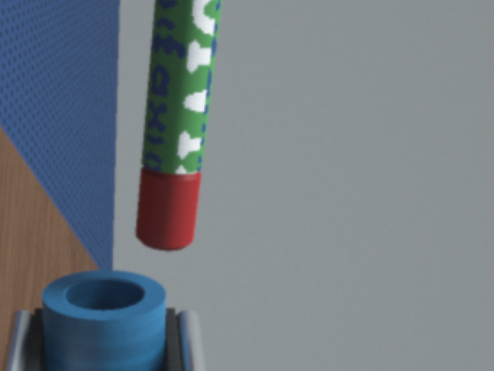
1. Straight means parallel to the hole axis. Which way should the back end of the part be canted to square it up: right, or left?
It should be canted left.

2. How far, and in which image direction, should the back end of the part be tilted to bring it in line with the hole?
4° to the left

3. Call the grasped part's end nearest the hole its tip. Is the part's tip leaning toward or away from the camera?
It's leaning away from the camera.

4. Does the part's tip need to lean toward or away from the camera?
It needs to lean toward the camera.

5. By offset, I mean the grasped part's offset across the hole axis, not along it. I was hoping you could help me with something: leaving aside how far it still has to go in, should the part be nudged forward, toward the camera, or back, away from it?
forward

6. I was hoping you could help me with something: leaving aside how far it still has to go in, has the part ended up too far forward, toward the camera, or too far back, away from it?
back

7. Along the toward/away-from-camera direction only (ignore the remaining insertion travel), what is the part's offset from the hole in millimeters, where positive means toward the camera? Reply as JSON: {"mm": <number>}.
{"mm": -2.6}

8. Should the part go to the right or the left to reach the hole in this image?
The left
